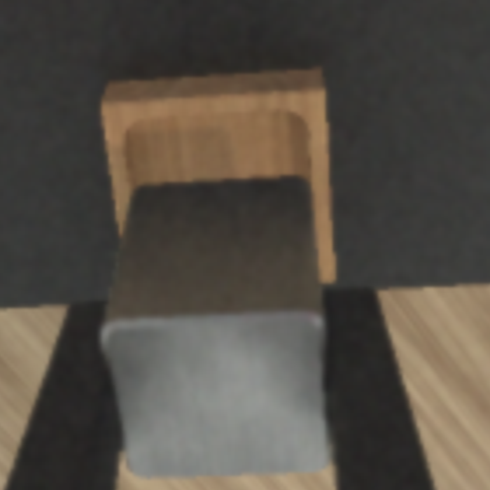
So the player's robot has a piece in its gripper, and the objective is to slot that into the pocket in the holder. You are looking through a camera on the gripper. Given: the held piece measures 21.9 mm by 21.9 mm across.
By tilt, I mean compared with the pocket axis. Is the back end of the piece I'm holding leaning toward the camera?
No.
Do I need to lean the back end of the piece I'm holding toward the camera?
Yes.
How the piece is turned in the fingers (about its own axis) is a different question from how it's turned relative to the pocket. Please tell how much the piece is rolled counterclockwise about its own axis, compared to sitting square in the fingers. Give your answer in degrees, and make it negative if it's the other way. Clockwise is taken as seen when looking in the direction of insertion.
0
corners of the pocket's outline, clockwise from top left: (119, 119), (307, 107), (317, 269), (142, 278)
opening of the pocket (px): (221, 196)
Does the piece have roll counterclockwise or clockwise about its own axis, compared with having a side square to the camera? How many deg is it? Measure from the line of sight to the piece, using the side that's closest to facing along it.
counterclockwise, 7°
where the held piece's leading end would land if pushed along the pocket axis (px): (231, 193)
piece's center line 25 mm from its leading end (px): (220, 402)
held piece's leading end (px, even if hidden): (227, 251)
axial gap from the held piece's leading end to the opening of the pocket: 14.7 mm
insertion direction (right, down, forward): [0.04, -0.37, 0.93]
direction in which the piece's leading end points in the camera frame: [0.03, -0.45, 0.89]
